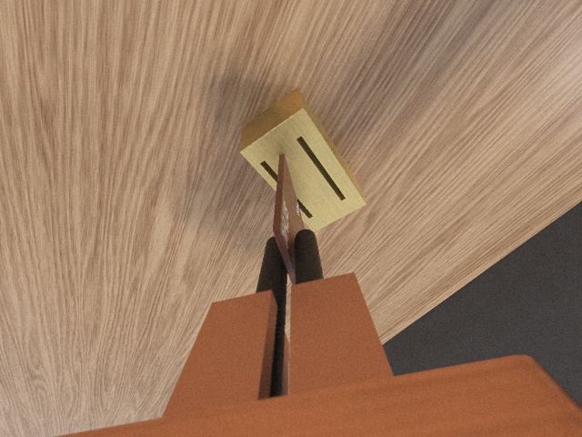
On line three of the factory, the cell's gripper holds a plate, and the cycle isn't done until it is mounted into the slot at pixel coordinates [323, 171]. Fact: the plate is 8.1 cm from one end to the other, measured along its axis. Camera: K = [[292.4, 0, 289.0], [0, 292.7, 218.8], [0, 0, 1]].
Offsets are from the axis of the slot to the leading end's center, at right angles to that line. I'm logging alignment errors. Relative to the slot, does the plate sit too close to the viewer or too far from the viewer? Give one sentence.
It sits too far from the viewer.
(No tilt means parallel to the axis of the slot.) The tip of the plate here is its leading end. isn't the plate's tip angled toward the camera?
no
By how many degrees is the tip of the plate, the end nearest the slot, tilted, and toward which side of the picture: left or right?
3° to the right
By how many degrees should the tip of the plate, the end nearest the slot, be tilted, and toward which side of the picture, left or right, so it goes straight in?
3° to the left
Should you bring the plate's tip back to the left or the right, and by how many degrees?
The left, 3°
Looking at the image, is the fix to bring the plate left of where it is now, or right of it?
The fix is to bring it right.
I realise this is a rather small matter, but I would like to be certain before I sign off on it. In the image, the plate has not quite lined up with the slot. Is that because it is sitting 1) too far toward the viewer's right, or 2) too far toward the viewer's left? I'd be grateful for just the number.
2
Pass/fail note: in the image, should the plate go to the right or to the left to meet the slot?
To the right
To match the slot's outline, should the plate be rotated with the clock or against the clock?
against
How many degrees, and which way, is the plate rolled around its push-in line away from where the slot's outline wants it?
20° clockwise.
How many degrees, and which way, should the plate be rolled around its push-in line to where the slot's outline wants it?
20° counterclockwise.
